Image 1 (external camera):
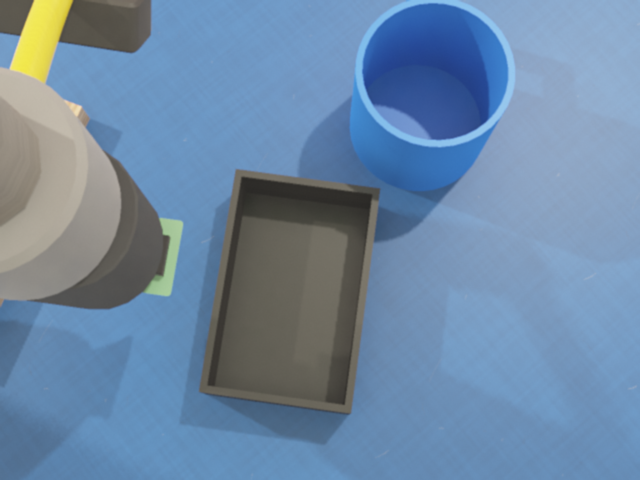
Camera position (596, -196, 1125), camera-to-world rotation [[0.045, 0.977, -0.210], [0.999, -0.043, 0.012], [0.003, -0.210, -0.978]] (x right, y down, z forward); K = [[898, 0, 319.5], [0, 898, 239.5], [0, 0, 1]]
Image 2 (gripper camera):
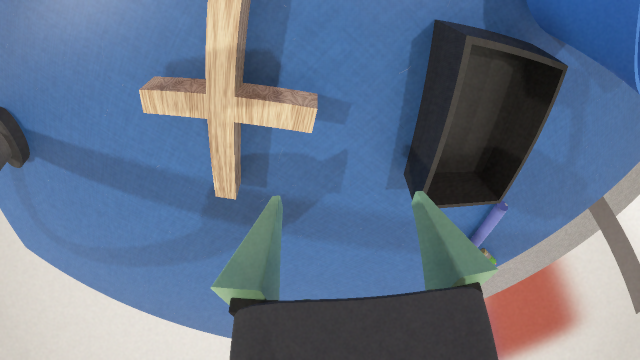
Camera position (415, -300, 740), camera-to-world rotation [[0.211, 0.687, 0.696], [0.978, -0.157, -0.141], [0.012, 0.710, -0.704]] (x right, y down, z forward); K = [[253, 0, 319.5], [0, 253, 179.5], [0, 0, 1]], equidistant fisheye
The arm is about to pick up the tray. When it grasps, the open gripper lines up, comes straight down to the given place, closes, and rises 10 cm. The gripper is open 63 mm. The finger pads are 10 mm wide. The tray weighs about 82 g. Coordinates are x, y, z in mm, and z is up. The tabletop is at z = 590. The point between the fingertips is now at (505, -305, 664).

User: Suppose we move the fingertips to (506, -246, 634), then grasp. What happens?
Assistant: The fingers miss it, and close on air.
